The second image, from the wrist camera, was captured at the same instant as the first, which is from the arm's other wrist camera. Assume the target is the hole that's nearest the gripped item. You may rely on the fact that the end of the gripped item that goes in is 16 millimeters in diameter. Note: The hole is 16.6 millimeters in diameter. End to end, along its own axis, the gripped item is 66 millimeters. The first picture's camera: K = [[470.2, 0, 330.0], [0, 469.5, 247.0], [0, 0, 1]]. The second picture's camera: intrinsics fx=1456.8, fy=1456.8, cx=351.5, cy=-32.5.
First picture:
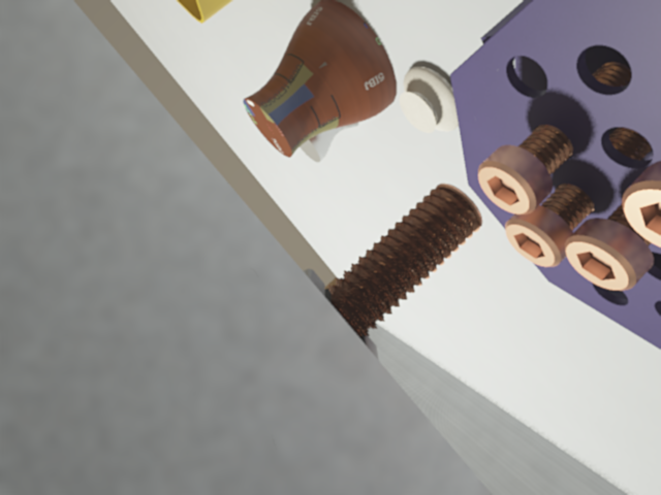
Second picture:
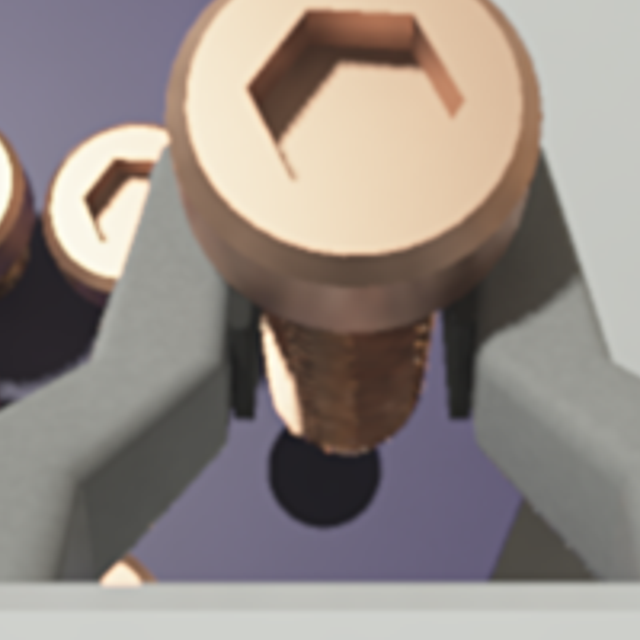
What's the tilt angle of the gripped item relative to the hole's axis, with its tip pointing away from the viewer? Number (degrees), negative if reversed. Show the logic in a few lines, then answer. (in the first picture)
If it were straight, the gripped item would be seen about 65° from end-on
It's seen about 66° from end-on
Its tail end leans 66 - 65 = 1° away from the viewer, so its tip points toward the viewer
So: -1
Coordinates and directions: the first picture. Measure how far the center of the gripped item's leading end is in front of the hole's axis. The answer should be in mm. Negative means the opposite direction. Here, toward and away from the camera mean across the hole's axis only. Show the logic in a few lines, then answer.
Tip at [459, 205], hole at [603, 70]
Gap along the axis ≈ 62.8 mm
Pushed straight in, it lands at [612, 58]
Its miss has a component of 15.6 px toward the viewer
Scale that way ≈ 3.0 px/mm
Offset = 15.6 / 3.0 = 5.2 mm
So: 5.2
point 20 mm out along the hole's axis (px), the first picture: [558, 113]
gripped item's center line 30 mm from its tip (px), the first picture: [375, 284]
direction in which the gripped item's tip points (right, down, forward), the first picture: [0.73, -0.66, 0.17]
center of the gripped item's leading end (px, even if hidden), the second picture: [348, 377]
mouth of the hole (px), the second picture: [324, 467]
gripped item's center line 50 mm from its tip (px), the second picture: [352, 192]
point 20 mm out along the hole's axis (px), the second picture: [322, 434]
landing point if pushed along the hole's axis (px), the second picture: [347, 497]
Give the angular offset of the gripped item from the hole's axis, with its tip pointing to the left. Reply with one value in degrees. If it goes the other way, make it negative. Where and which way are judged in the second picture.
0
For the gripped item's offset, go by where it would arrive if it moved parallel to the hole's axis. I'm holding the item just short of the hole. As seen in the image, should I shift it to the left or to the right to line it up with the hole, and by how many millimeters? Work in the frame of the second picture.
To the left, 3.3 mm
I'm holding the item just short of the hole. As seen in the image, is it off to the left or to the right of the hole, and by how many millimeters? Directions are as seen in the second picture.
To the right, 3.3 mm
